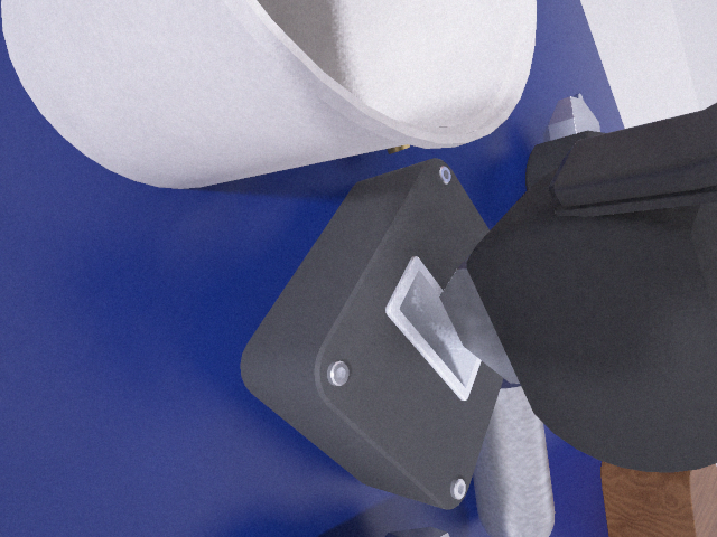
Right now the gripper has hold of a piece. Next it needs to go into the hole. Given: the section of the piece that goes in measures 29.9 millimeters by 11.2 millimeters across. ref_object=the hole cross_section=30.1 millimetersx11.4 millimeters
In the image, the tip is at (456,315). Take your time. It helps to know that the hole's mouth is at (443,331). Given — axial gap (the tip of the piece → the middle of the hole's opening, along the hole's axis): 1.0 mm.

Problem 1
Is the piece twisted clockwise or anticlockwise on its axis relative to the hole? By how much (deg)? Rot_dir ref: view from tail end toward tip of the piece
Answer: 16° clockwise

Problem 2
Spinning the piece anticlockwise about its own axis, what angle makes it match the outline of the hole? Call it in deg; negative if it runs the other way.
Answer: 16

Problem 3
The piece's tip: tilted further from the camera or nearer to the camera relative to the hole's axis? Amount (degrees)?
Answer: 3° further

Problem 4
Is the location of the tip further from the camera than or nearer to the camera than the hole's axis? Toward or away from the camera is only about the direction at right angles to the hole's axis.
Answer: further

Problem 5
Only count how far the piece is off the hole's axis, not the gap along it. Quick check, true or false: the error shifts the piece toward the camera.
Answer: False

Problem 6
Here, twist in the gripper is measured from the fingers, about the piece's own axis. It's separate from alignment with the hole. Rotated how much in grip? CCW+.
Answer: -16°

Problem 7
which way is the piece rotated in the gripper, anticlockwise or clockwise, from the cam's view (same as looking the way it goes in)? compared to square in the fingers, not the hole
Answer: clockwise

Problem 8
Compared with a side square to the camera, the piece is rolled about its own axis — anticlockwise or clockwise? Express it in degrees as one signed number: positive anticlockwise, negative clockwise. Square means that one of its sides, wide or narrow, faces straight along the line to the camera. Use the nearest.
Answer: 34
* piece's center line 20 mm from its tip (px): (535,312)
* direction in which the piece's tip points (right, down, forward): [-0.66, 0.11, 0.74]
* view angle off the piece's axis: 53°
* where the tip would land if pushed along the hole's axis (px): (453,315)
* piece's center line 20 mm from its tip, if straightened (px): (538,312)
